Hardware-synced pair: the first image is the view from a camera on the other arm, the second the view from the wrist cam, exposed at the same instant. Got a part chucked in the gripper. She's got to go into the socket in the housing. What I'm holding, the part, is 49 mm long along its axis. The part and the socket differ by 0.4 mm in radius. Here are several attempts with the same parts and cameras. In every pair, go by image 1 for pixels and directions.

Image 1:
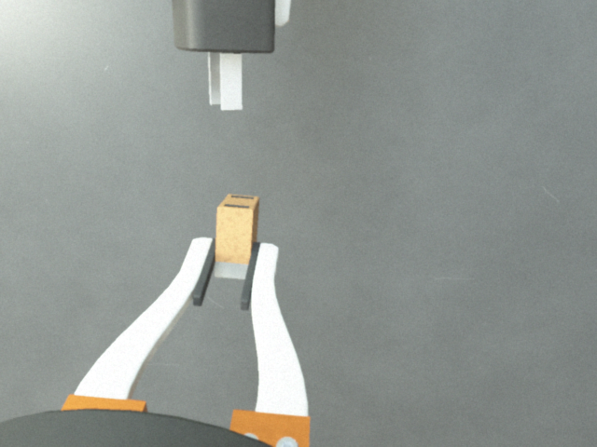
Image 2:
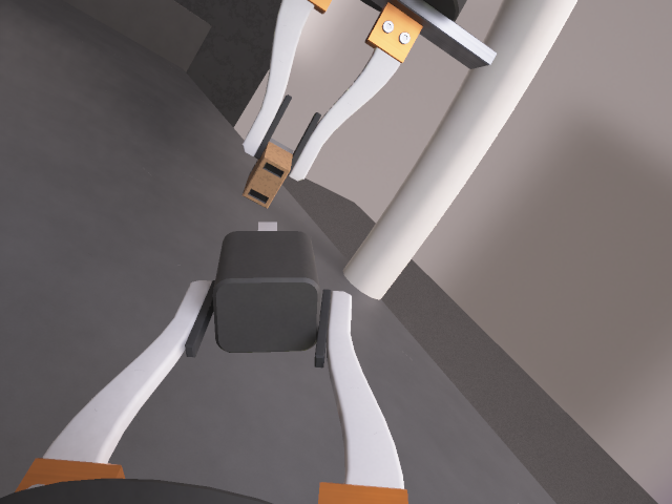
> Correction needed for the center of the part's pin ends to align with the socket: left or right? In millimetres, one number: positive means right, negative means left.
6
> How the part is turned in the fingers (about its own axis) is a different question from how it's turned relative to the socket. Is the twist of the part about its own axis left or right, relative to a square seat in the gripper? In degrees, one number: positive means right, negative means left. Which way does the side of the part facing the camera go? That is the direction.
1
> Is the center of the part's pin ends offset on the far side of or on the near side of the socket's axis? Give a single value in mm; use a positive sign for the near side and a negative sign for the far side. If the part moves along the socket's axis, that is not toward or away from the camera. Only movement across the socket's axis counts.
-7
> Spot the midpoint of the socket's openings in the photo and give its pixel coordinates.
x=239, y=201

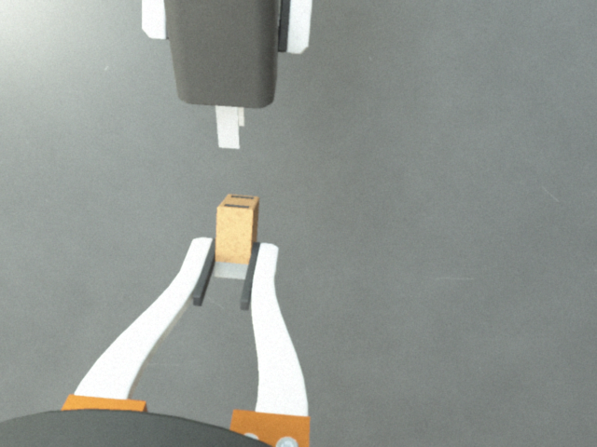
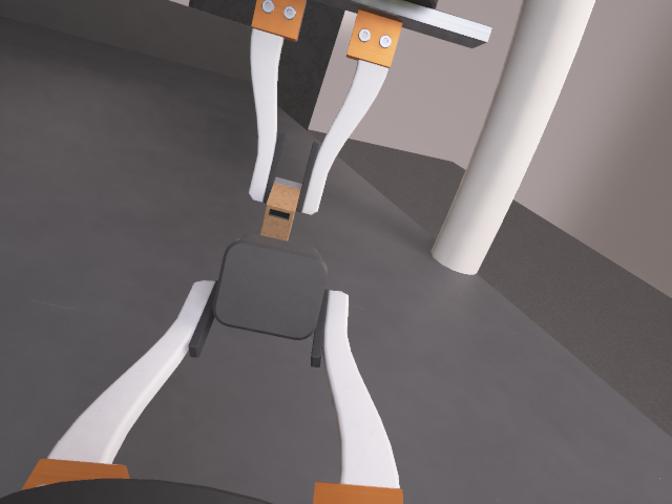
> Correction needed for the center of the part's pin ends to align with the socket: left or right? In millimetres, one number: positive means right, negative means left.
3
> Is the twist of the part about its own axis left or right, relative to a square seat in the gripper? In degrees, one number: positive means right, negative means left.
-9
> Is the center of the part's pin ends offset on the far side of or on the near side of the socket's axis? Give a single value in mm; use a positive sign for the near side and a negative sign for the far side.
-4
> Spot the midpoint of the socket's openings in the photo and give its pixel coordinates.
x=239, y=201

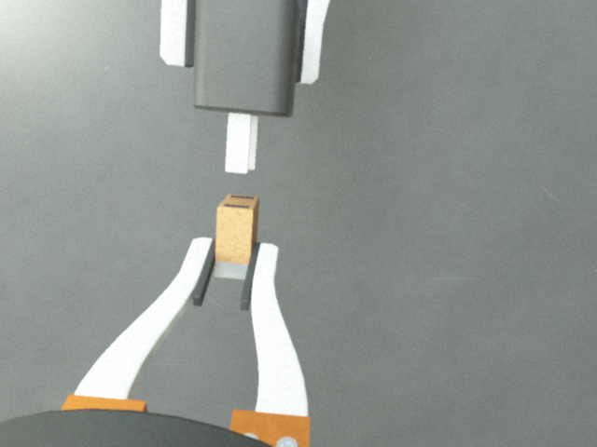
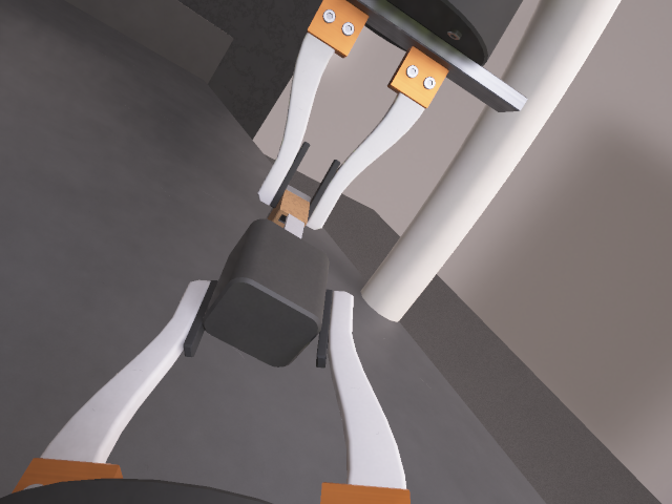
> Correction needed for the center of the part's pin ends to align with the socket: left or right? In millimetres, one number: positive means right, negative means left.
0
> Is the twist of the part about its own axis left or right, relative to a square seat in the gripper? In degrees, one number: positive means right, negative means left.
-31
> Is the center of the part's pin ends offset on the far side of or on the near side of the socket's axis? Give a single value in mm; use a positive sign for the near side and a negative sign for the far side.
8
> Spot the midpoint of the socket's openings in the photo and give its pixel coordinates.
x=239, y=201

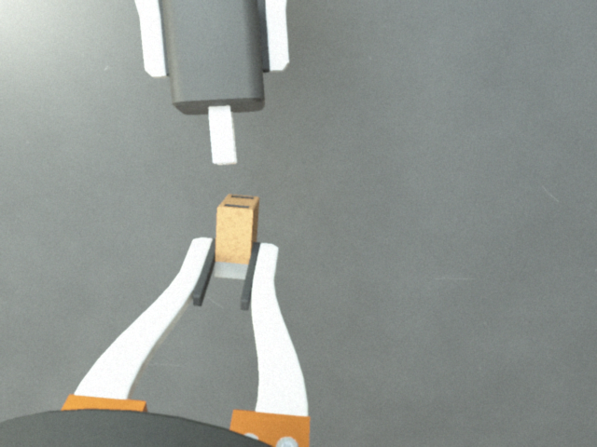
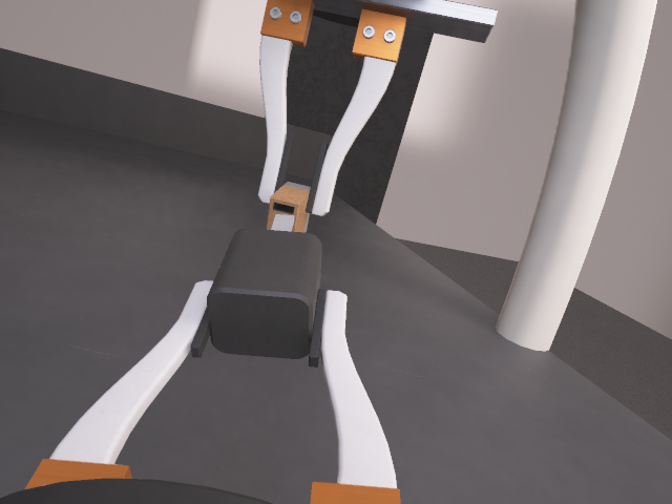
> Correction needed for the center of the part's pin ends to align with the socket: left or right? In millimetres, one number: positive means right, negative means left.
5
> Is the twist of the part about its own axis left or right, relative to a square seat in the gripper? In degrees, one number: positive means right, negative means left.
0
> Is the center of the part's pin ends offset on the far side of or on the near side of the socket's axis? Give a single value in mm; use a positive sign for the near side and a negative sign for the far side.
2
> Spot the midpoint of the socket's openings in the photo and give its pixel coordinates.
x=239, y=201

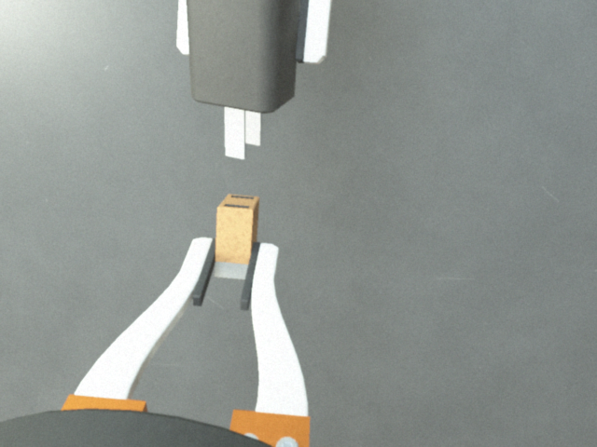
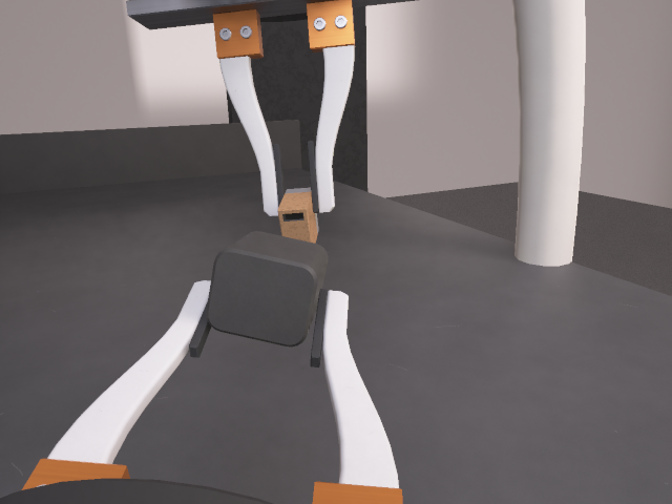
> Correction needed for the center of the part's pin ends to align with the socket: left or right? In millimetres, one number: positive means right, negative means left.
-1
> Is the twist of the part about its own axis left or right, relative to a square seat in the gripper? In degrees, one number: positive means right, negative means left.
-7
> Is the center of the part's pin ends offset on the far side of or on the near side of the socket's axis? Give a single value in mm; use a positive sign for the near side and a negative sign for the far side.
-4
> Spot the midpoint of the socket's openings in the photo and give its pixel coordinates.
x=239, y=201
